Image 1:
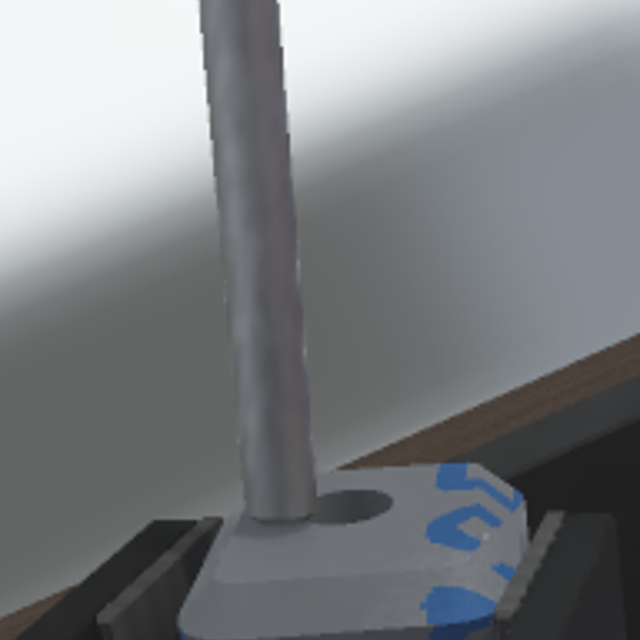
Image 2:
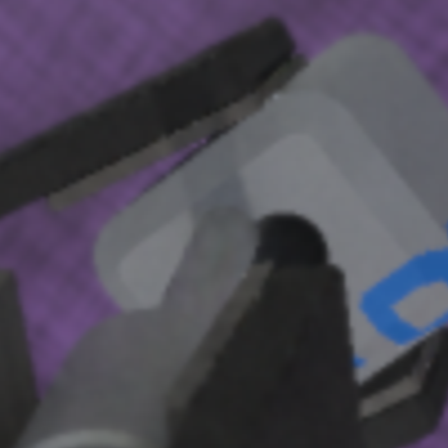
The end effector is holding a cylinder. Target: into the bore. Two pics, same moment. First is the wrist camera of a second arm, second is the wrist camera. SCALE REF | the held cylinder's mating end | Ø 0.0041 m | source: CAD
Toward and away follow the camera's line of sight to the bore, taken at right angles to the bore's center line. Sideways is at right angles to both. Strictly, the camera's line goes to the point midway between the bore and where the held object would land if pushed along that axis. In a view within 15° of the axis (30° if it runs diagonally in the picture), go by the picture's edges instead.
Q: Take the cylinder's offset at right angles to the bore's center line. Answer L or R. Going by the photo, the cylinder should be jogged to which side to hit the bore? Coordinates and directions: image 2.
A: R
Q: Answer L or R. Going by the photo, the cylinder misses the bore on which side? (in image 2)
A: L
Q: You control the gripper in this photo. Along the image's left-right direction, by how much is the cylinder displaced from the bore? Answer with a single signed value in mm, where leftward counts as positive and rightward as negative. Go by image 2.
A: +4 mm
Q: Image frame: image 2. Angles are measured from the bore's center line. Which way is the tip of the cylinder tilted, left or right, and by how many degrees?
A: Left, 8.4 degrees
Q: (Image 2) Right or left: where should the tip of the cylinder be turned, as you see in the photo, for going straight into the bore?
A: right
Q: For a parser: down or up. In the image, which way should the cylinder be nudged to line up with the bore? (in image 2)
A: down
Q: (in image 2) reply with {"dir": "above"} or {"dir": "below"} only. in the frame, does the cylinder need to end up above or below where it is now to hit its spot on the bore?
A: {"dir": "below"}
